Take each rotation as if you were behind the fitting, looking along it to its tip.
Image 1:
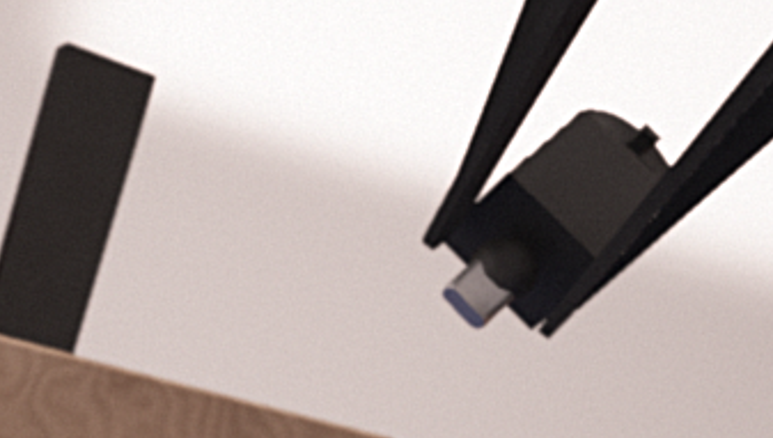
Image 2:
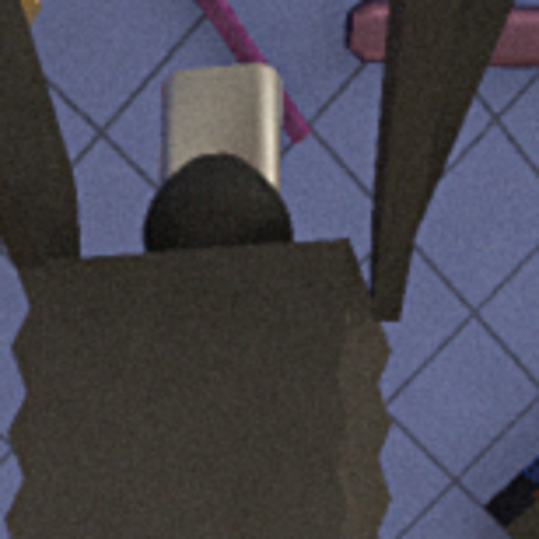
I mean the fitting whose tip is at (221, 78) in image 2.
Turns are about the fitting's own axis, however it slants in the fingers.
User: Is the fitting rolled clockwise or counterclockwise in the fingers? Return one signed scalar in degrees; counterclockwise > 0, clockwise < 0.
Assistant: 11.2
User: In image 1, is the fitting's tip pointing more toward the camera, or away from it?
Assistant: Toward
